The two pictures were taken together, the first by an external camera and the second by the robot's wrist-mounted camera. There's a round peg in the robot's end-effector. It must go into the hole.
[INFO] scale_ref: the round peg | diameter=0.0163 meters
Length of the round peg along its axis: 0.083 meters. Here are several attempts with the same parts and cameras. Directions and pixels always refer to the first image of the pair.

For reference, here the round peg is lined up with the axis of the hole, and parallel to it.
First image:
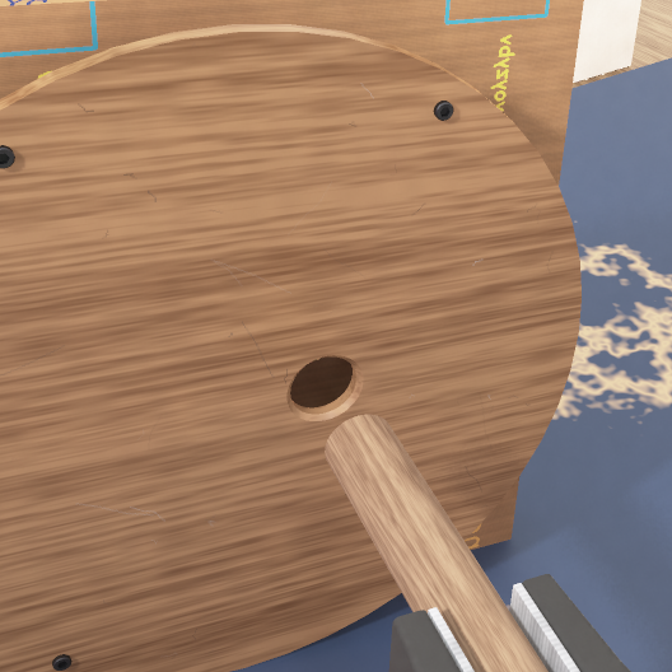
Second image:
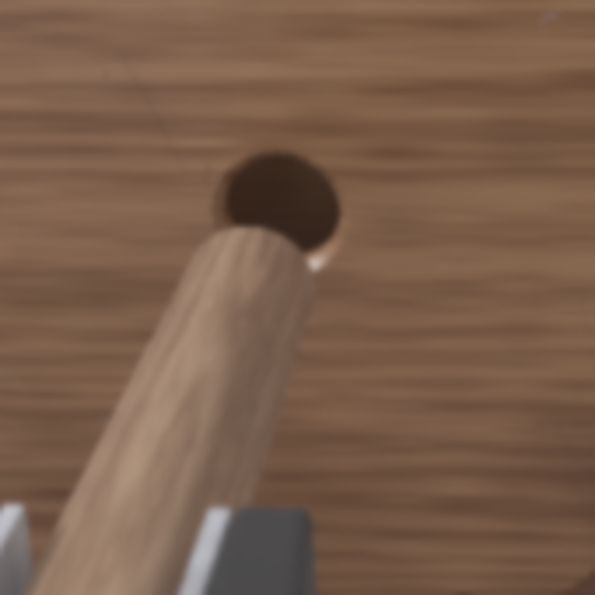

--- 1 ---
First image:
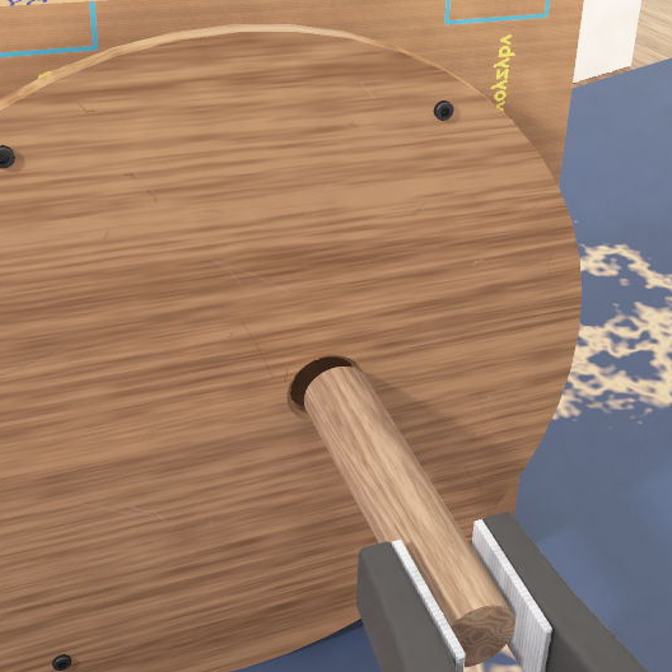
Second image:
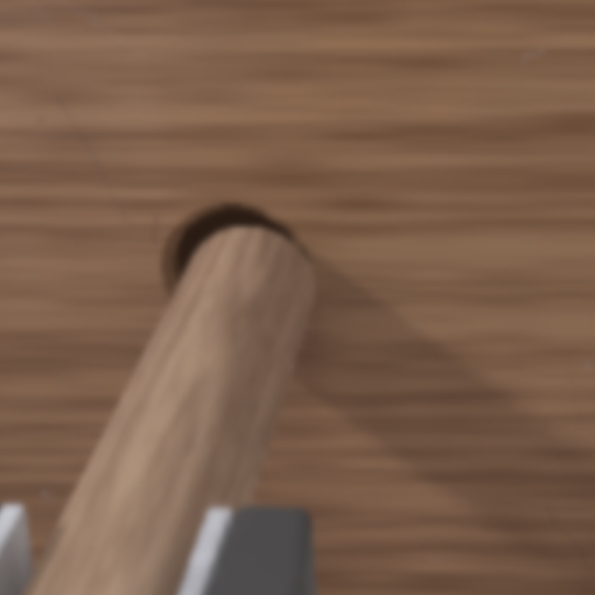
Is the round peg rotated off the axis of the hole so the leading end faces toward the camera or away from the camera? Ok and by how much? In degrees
0°

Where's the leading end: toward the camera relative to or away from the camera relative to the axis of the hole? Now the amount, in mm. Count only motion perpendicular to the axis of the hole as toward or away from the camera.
away, 2 mm

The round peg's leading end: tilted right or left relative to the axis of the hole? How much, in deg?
right, 1°
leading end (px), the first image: x=336, y=394
